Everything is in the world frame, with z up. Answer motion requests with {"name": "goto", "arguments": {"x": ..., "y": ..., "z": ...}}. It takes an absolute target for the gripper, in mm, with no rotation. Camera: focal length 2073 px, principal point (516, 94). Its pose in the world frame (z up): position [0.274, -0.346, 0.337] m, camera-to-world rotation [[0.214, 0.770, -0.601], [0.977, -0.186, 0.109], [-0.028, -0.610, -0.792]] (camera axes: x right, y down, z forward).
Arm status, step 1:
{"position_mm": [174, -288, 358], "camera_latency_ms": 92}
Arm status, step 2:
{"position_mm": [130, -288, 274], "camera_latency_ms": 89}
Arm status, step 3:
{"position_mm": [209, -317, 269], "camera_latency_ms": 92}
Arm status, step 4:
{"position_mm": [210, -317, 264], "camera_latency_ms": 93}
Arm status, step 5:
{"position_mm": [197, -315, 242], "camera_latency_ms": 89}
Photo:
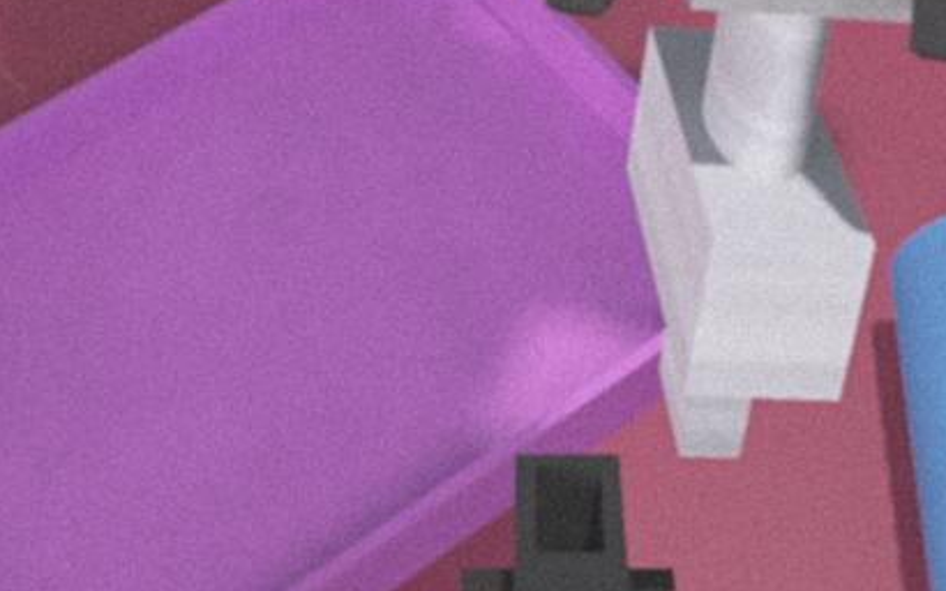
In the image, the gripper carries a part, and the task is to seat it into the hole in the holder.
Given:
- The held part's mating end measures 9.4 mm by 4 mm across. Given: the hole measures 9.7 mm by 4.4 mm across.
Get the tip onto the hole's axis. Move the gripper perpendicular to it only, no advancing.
{"name": "goto", "arguments": {"x": 203, "y": -325, "z": 246}}
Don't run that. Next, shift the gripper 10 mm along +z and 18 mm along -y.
{"name": "goto", "arguments": {"x": 197, "y": -333, "z": 252}}
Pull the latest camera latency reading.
89 ms
